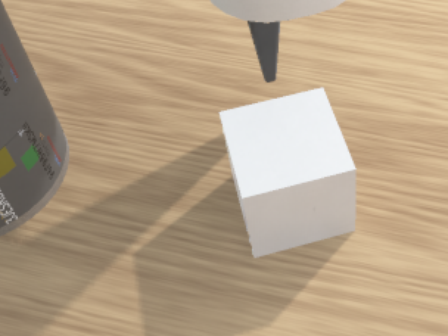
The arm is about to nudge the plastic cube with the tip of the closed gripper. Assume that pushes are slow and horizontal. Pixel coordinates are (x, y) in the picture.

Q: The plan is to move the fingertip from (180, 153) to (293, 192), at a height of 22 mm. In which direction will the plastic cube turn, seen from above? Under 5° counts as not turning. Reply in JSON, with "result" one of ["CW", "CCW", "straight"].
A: {"result": "CCW"}
